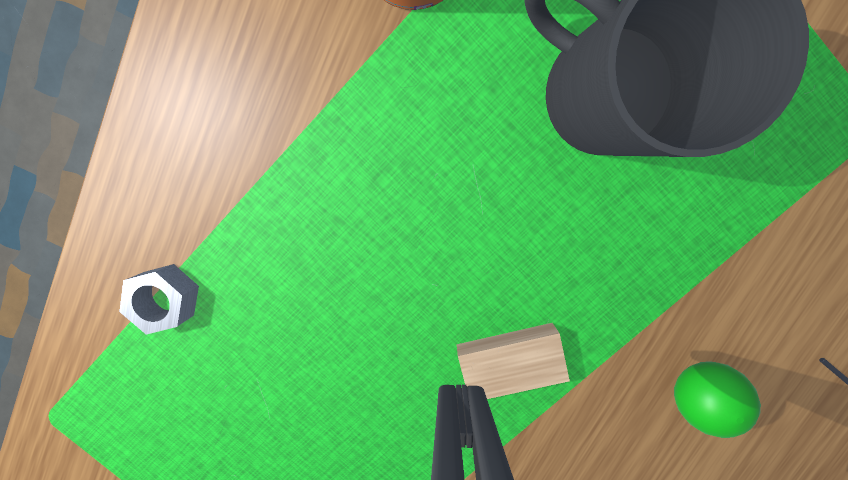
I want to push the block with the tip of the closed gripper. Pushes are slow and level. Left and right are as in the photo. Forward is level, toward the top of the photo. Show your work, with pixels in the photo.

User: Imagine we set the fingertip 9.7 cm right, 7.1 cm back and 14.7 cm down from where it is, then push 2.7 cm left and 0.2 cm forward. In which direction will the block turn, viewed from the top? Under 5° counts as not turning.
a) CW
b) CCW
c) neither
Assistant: Center of mass: (511, 362)
Path: (590, 370) to (550, 367)
Looking along the push, its line passes 0.1 cm left of the center of mass.
That leaves almost no lever to turn it.
Answer: c
